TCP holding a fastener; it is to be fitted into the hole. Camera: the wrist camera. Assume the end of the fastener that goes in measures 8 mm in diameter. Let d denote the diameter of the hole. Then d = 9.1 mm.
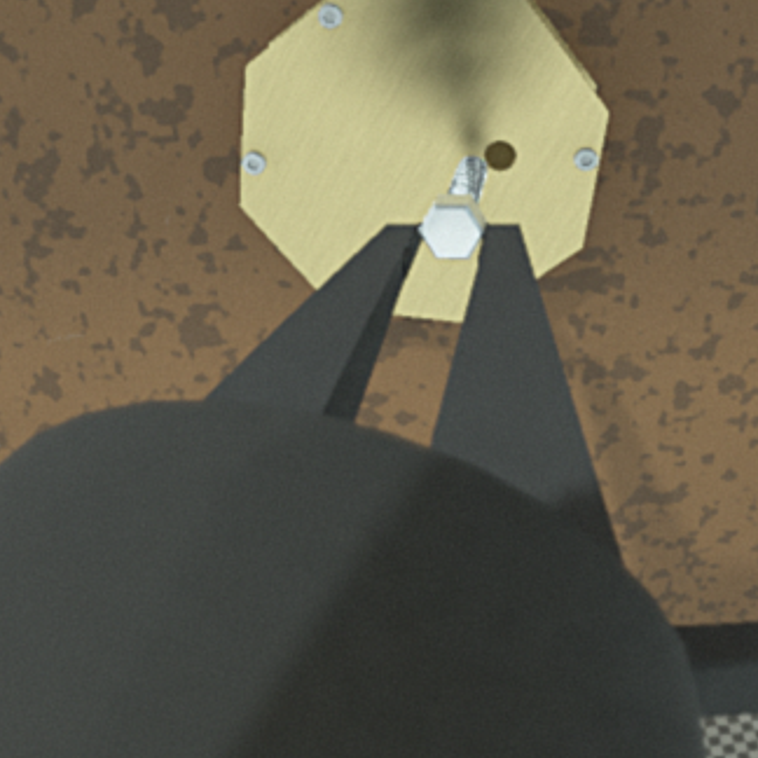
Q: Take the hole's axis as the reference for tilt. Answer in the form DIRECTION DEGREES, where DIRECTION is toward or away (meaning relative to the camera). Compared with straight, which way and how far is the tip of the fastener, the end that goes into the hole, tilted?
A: away 3.9

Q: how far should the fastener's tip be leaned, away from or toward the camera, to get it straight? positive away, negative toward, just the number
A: -3.9°

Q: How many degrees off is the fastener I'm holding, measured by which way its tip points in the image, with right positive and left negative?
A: 5.3°

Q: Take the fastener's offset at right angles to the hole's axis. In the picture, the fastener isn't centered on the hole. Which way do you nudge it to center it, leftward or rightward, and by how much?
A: Rightward, 7.4 mm
